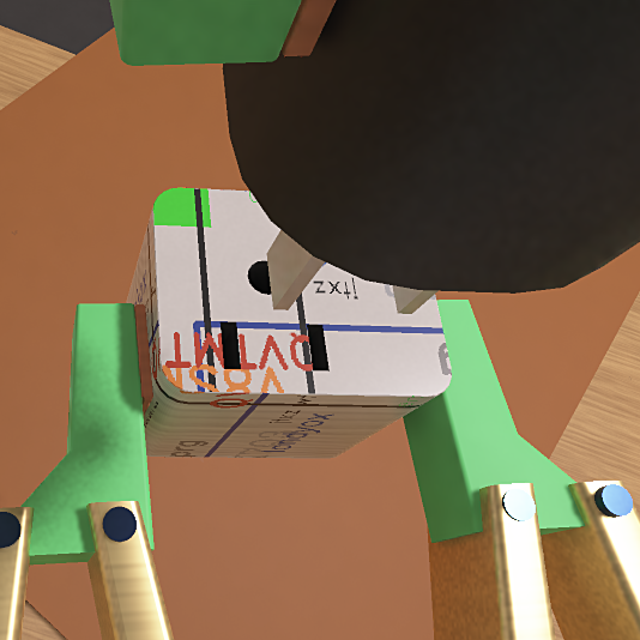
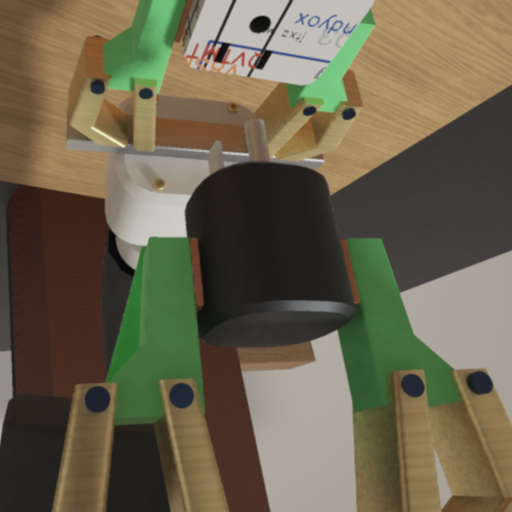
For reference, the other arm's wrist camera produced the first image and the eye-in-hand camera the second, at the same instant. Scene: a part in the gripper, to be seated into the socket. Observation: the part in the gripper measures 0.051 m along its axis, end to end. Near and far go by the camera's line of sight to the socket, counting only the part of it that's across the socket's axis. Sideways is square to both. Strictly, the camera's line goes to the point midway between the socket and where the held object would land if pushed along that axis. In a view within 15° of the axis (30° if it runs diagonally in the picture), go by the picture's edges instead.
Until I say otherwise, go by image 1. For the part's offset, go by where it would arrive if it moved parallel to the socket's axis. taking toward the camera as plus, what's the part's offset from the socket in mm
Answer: +6.3 mm
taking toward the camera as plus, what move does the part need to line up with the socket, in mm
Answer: -6.3 mm
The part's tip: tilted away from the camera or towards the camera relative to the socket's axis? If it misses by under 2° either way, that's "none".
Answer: none
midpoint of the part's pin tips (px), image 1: (330, 241)
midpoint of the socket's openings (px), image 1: (270, 313)
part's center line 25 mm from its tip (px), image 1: (470, 52)
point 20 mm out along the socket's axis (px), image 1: (324, 238)
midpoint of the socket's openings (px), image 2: (250, 42)
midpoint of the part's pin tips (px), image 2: (244, 137)
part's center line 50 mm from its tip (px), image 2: (273, 327)
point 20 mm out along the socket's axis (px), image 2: (261, 100)
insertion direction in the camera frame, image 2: [-0.06, -0.92, 0.40]
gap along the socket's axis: 27.9 mm
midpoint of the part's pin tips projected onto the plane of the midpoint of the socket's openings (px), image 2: (231, 55)
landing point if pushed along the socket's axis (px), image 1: (251, 347)
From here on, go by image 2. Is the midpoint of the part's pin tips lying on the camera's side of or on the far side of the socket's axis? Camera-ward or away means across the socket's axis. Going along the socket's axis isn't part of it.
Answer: far side
